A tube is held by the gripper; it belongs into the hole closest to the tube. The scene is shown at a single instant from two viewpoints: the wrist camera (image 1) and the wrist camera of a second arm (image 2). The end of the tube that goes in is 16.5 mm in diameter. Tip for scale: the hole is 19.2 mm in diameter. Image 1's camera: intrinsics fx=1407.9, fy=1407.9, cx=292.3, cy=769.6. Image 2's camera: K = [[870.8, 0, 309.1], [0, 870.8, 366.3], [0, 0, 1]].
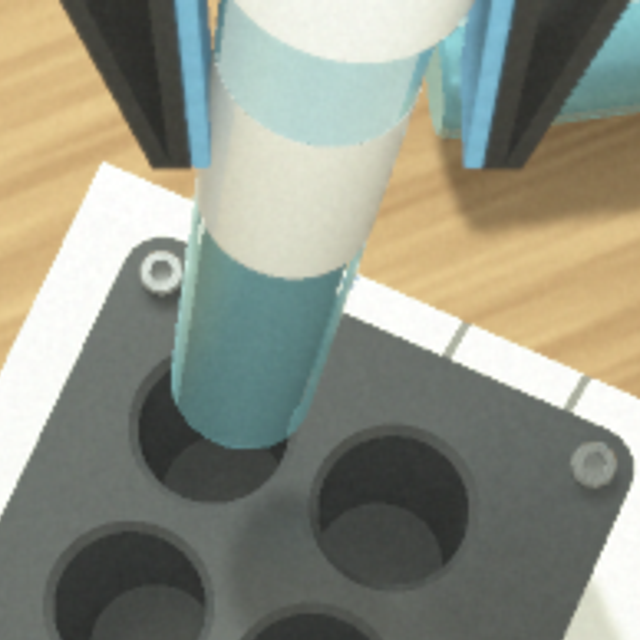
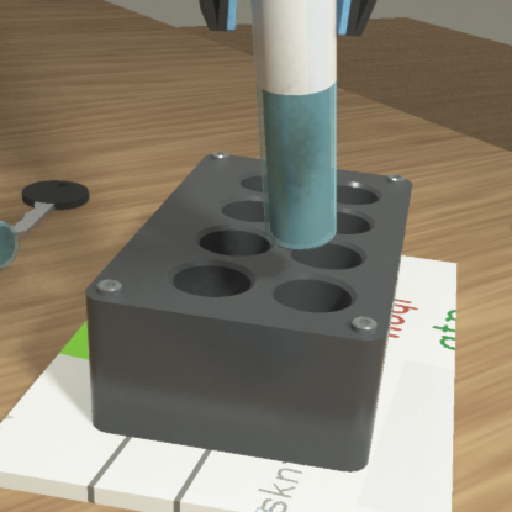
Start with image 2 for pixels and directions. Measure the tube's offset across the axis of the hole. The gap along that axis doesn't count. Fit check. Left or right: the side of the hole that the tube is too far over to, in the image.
Left
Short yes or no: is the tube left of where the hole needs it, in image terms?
Yes
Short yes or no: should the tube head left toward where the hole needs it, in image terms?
No
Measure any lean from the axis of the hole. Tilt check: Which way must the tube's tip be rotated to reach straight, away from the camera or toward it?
The tip must be rotated 10° toward the camera.
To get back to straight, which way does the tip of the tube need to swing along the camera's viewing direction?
Toward the camera
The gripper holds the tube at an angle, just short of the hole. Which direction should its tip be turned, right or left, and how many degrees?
Left, 6 degrees
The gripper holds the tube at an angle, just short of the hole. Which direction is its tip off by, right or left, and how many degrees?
Right, 6 degrees
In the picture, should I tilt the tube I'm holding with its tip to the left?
Yes
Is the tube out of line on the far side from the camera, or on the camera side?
On the camera side, 1 mm.
